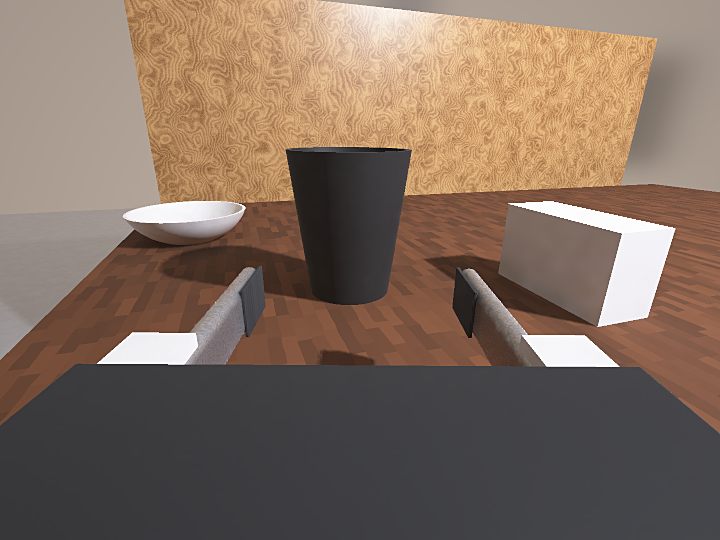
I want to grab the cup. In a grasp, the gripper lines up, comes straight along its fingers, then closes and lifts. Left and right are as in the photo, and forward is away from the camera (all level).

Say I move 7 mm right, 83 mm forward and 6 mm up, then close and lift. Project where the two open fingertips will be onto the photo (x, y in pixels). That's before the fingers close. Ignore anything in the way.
(304, 229) and (435, 230)

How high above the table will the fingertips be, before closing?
56 mm

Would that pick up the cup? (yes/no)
no

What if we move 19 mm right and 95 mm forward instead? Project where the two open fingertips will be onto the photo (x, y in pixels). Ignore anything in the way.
(324, 233) and (448, 234)

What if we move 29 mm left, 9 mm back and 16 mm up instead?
(187, 260) and (394, 261)

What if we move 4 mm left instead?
(255, 286) and (445, 287)

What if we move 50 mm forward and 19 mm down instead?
(287, 282) and (431, 283)

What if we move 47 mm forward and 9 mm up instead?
(282, 239) and (435, 240)

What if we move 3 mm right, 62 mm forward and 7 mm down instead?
(294, 258) and (434, 259)

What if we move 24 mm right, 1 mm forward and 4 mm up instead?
(316, 278) and (507, 280)
